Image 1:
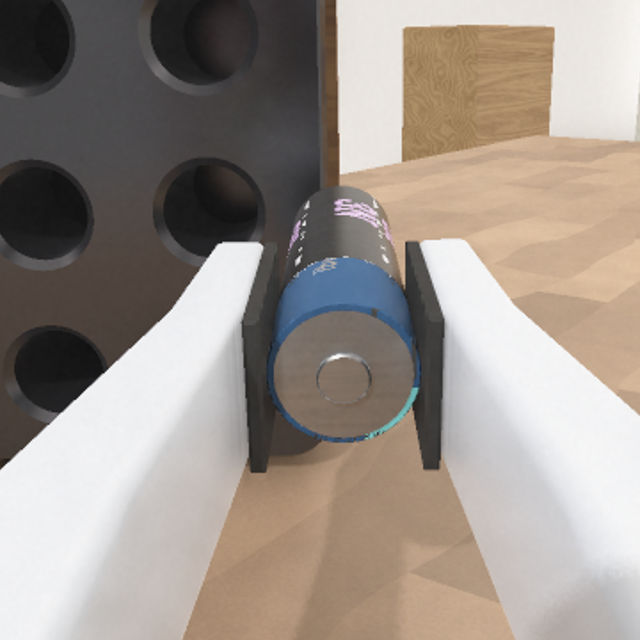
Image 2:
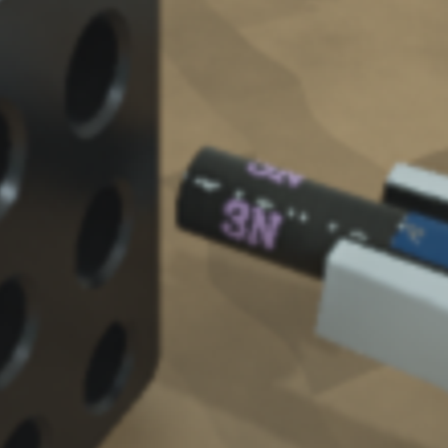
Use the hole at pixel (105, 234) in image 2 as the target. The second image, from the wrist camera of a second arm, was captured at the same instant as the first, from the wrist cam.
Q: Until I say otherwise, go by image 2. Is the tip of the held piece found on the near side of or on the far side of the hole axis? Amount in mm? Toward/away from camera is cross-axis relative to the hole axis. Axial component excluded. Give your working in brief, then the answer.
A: Image 2: tip at (194, 188), hole at (105, 234)
Image 1: tip at (341, 232), hole at (209, 213)
Let g be the gap along the axis, d the offset away from image 2's camera, and s the offset downward in image 2
s ≈ -15.9 mm
In image 2 it looks 16.4 mm out along the axis: 0.9 g + 0.44 d + 0.01 s = 16.4
In image 1 it looks 24.4 mm across the axis (right is positive): 1.0 d + 0.05 s = 24.4
Solving: g = 6.1 mm, d = 25.2 mm
Answer: 25.2 mm to the far side
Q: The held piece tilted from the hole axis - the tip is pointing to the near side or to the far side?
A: Near side
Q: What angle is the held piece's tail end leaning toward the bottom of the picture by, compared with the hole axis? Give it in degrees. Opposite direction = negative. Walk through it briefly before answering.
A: Tip at (194, 188)
30 mm back along its center line: (311, 229)
If it were straight, that would be at (311, 223)
The difference has a component of 4.8 px toward the bottom of the picture
At about 4.48 px/mm, that's 4.8 / 4.48 = 1.1 mm
Its tail end leans asin(1.1 / 30) = 2° that way, so its tip points toward the top of the picture
Answer: 2
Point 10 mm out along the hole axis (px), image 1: (201, 223)
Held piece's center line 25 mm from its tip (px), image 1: (342, 269)
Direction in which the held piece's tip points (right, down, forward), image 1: [-0.01, -0.32, 0.95]
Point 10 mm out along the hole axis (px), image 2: (145, 247)
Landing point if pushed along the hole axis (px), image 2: (170, 181)
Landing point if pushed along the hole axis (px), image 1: (341, 226)
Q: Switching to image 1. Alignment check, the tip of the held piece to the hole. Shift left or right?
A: Left
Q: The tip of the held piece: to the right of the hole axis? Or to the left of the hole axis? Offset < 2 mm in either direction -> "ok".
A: Right
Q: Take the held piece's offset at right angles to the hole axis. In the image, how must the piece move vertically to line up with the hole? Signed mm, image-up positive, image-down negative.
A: +2.8 mm
